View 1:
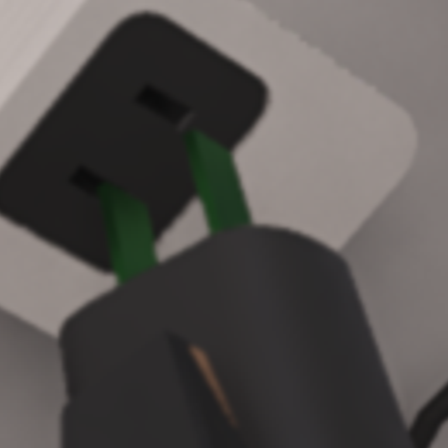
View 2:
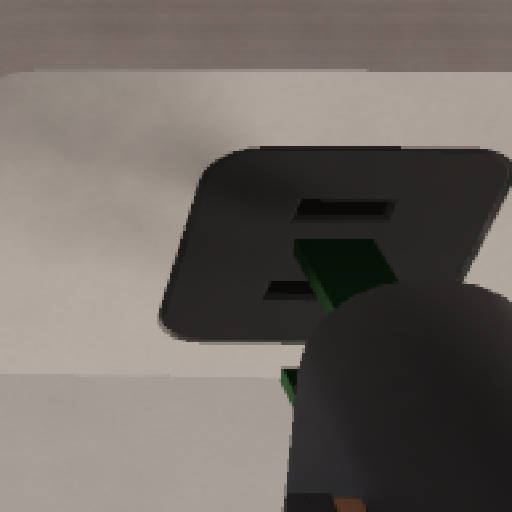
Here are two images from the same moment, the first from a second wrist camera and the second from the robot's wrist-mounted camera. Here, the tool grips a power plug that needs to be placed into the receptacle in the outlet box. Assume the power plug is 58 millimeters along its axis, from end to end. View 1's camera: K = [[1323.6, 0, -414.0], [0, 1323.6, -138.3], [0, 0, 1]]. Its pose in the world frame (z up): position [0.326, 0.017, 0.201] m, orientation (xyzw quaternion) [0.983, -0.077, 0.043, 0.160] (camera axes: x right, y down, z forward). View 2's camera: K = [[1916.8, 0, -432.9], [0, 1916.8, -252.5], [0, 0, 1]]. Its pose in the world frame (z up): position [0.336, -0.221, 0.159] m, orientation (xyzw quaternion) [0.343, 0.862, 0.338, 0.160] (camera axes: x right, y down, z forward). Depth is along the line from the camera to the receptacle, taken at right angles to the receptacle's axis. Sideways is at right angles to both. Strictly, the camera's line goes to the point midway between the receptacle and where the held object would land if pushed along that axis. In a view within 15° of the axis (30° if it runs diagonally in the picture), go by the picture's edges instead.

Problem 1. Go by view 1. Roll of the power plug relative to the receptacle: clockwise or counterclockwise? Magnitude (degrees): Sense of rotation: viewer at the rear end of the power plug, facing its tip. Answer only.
0.0°

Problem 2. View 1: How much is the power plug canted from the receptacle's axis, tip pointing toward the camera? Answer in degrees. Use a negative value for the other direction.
4.6

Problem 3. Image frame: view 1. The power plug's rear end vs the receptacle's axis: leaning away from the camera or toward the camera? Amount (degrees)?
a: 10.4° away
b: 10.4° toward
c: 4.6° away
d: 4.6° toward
c

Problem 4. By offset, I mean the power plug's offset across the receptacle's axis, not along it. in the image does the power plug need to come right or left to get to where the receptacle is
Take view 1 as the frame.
left

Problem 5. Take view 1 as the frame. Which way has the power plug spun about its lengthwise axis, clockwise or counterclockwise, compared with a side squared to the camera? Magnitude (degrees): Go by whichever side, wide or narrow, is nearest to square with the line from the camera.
Counterclockwise, 34.0°

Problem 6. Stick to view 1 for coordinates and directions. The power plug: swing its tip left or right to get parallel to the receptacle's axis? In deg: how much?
Left, 24.5°

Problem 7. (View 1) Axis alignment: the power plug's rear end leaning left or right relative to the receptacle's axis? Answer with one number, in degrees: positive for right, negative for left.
-24.5
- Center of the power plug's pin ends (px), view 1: (163, 168)
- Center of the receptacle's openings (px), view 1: (130, 148)
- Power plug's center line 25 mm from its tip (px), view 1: (210, 362)
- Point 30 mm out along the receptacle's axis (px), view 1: (281, 303)
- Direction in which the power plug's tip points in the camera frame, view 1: [0.14, -0.61, 0.78]
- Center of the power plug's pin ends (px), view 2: (324, 308)
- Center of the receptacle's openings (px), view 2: (326, 251)
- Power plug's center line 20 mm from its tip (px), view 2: (411, 469)
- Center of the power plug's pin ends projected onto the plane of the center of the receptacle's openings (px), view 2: (310, 257)
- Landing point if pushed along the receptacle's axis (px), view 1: (141, 146)

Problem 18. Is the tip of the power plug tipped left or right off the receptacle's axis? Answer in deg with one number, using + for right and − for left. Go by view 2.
-8.9

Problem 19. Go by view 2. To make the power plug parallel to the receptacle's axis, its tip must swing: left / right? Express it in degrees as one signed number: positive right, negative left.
8.9

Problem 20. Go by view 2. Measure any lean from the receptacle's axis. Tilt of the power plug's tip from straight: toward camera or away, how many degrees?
Away, 23.3°
